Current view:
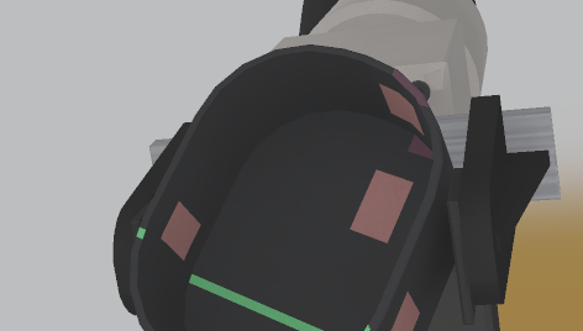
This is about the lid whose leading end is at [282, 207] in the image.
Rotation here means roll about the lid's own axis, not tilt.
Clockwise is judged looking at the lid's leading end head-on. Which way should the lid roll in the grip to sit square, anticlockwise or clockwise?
anticlockwise
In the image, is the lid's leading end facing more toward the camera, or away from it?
toward
